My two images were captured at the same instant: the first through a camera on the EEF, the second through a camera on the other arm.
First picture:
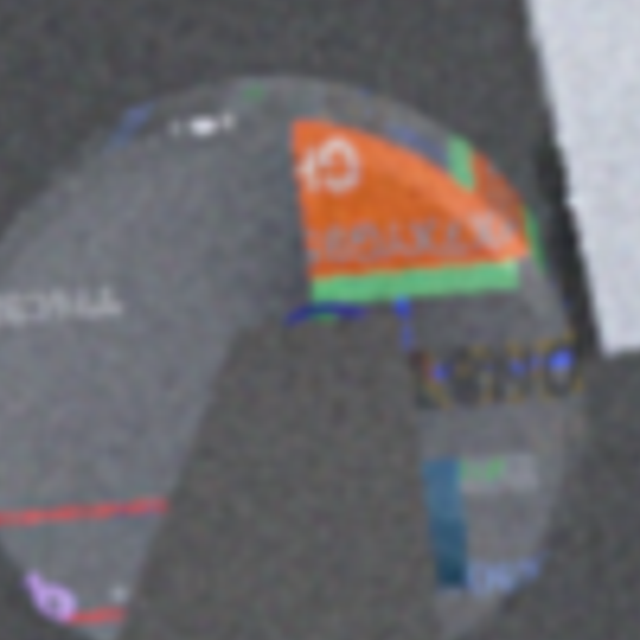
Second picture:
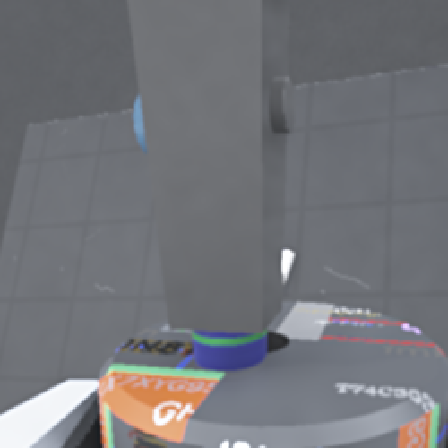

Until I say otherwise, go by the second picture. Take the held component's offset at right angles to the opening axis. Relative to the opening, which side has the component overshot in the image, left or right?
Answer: Left
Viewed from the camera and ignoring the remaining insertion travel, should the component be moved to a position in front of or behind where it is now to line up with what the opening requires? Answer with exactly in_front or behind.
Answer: behind
